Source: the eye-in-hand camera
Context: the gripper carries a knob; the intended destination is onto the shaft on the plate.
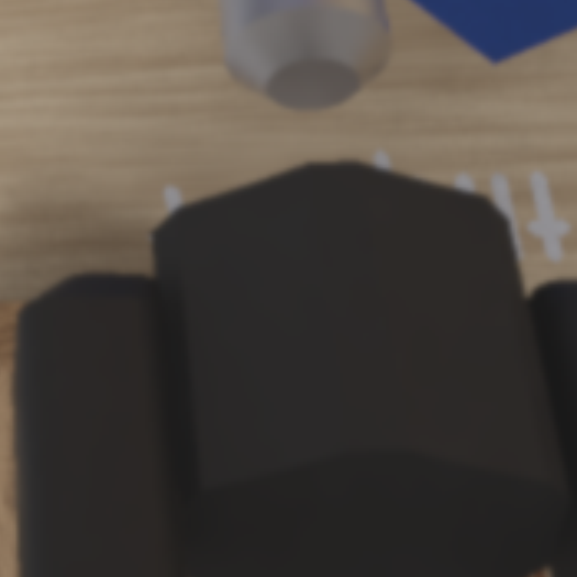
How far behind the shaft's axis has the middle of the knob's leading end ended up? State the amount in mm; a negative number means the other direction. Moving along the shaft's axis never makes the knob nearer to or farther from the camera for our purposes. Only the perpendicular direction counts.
1
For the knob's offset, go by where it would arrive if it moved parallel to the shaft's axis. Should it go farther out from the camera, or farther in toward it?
Farther in toward the camera, 1 mm.
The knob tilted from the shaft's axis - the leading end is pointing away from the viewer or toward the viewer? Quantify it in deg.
0 degrees
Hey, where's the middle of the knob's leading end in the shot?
(324, 255)
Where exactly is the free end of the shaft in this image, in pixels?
(312, 85)
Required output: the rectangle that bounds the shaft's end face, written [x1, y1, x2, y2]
[265, 58, 360, 110]
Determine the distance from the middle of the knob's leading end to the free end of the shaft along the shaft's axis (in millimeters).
9 mm
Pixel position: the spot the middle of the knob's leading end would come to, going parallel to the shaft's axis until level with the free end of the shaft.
(301, 98)
